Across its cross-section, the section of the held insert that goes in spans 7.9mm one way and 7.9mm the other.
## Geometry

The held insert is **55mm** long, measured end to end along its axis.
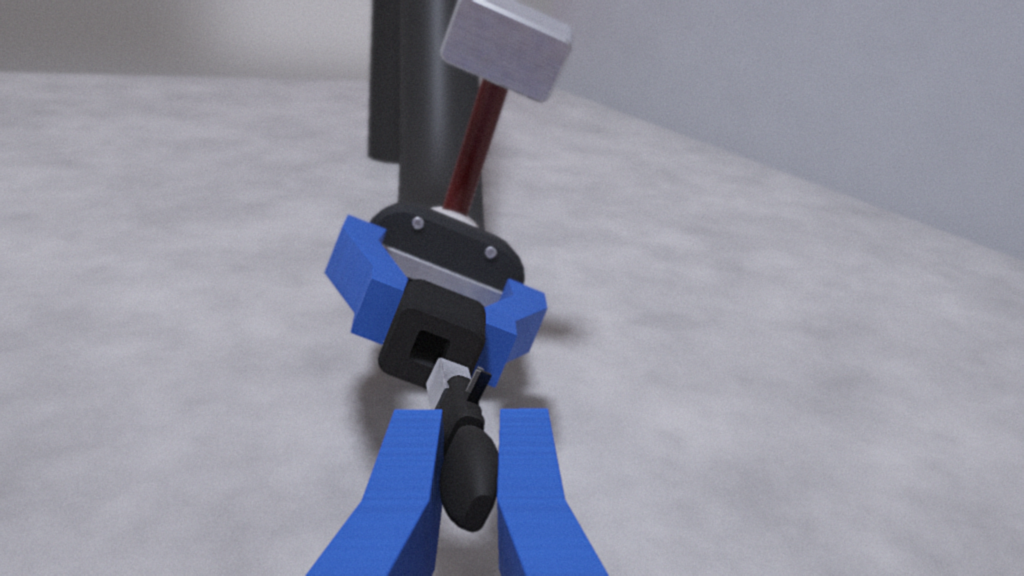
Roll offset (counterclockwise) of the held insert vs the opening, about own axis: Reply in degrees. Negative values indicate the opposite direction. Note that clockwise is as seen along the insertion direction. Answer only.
-3

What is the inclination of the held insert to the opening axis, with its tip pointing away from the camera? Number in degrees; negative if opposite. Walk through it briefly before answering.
Tip at (447, 376)
50 mm back along its center line: (474, 497)
If it were straight, that would be at (432, 485)
The difference has a component of 7.5 px away from the camera
At about 5.05 px/mm, that's 7.5 / 5.05 = 1.5 mm
Its back end leans asin(1.5 / 50) = 2° that way, so its tip points toward the camera
=> -2

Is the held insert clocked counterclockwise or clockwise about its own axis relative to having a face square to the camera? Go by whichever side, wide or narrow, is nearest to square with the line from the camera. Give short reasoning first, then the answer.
Across its tip, its midline runs from (431, 370) to (462, 381)
Square to the camera, that would run from (430, 380) to (463, 372)
So it's rolled about 36° clockwise
=> clockwise

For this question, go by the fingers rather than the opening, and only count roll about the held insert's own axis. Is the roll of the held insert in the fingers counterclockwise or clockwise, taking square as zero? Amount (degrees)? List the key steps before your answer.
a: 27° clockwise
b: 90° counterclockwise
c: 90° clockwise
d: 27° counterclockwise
Across its tip, its midline runs from (431, 370) to (462, 381)
Square in the fingers, that would run from (430, 377) to (463, 374)
So it's rolled about 27° clockwise
=> a

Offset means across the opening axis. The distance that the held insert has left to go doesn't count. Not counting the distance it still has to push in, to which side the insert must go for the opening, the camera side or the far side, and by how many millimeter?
To the far side, 2.3 mm.

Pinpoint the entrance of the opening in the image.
(429, 349)

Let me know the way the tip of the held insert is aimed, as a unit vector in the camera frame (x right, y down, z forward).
[-0.18, -0.33, 0.93]

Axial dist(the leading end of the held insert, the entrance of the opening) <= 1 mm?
no

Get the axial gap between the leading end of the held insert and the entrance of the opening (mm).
21.4 mm
